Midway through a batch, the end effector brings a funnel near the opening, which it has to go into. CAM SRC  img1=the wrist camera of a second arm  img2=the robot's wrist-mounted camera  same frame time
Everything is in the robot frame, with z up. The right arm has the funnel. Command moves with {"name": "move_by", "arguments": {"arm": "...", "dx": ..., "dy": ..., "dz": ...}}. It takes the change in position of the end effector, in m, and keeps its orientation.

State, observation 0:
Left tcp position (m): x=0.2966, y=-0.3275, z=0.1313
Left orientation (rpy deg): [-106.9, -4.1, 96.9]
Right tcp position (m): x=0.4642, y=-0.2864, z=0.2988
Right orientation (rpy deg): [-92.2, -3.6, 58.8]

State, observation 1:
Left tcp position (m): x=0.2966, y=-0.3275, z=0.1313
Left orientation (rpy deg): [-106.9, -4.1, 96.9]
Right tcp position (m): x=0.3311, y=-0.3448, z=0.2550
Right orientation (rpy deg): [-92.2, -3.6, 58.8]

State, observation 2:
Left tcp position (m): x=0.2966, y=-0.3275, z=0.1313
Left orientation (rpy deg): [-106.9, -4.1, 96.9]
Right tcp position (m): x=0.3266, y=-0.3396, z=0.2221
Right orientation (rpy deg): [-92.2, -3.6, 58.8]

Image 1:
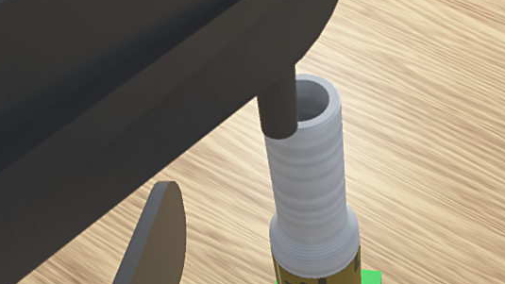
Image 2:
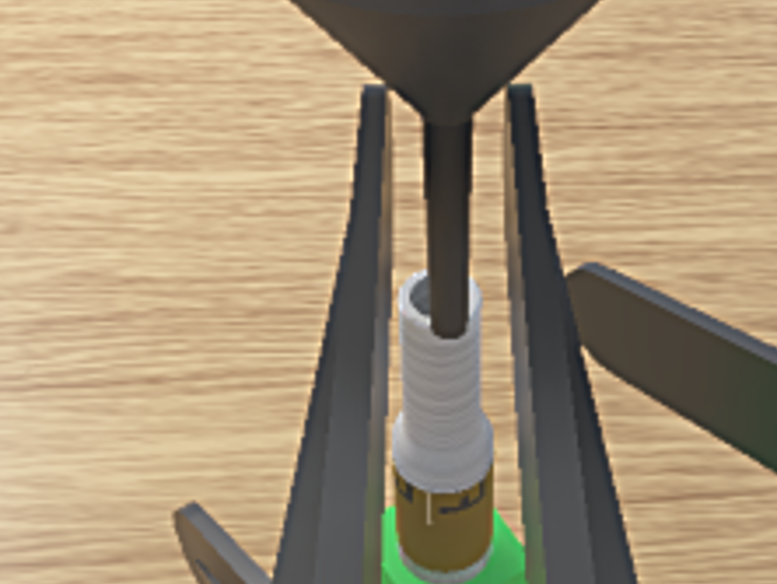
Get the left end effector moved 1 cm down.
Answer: {"name": "move_by", "arguments": {"arm": "left", "dx": 0.0000, "dy": 0.0000, "dz": -0.0100}}
